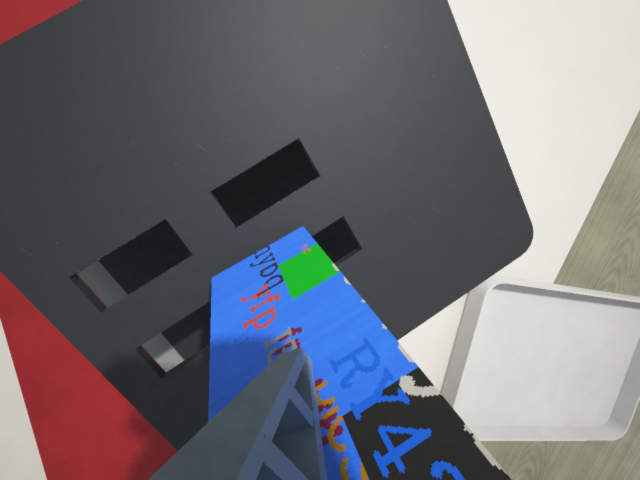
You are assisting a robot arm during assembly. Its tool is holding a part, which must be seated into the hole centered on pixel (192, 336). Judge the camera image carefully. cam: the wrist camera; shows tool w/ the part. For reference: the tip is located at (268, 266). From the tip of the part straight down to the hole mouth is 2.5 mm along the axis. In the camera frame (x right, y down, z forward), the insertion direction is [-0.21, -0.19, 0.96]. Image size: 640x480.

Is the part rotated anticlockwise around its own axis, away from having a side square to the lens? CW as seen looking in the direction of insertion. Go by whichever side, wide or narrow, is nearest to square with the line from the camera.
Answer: yes
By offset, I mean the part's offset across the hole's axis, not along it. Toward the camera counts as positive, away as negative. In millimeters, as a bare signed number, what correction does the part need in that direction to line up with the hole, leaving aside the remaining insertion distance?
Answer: -29.5
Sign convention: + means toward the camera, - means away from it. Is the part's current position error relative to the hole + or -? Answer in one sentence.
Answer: The error is +.
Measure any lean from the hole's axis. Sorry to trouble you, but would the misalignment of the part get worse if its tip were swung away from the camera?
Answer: No
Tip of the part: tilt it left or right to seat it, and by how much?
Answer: Right by 8°
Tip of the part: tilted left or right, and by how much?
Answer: Left by 8°
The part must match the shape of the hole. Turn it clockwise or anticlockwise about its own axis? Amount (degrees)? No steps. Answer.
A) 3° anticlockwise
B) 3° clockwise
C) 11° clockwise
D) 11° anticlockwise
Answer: A
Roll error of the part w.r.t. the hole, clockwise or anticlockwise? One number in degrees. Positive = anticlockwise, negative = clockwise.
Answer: -3
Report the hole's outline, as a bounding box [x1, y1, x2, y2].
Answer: [134, 293, 246, 379]
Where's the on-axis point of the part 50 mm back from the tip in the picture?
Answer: (308, 379)
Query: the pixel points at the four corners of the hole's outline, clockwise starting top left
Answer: (134, 349), (222, 293), (246, 324), (162, 379)
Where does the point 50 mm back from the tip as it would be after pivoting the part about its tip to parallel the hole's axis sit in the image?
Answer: (279, 342)
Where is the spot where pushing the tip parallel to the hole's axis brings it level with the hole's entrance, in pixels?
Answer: (267, 264)
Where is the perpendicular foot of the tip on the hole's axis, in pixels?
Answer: (190, 340)
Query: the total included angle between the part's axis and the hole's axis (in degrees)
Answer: 12°
